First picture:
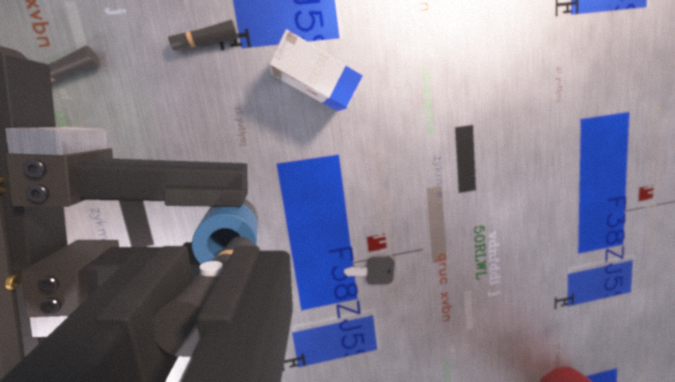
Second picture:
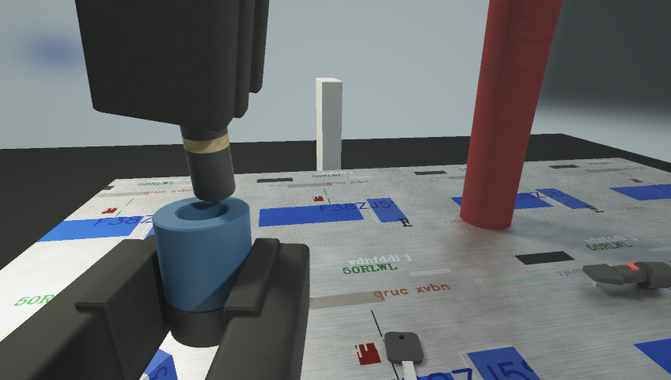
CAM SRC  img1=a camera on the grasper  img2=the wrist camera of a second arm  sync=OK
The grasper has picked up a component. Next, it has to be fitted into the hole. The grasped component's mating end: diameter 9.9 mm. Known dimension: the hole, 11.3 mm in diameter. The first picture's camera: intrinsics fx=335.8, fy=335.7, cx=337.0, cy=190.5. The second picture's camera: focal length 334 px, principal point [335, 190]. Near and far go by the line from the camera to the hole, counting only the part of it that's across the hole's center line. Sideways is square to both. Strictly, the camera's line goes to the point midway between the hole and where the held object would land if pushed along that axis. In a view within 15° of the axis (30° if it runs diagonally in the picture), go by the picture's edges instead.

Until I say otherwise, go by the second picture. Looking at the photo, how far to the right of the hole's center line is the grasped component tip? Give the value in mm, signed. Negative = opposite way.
+3
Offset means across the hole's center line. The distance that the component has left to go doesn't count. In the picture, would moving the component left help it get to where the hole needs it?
Yes
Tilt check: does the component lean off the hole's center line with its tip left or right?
right
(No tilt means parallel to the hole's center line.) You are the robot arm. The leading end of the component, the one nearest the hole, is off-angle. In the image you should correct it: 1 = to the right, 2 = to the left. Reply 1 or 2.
2
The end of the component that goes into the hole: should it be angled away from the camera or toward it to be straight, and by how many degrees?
Toward the camera, 11°
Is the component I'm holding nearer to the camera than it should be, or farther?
It's farther than it should be.
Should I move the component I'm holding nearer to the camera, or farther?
I should move it nearer.
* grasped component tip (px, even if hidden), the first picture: [241, 250]
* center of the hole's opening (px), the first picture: [224, 244]
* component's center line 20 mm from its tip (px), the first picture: [222, 276]
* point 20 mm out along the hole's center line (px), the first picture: [217, 268]
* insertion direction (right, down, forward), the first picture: [-0.21, -0.20, 0.96]
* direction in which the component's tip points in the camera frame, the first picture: [-0.01, -0.20, 0.98]
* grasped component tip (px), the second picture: [215, 191]
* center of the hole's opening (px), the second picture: [202, 210]
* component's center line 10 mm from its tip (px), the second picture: [208, 154]
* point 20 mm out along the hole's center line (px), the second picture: [193, 124]
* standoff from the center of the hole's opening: 3 mm
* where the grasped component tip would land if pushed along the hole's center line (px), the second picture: [216, 201]
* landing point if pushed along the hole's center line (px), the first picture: [242, 247]
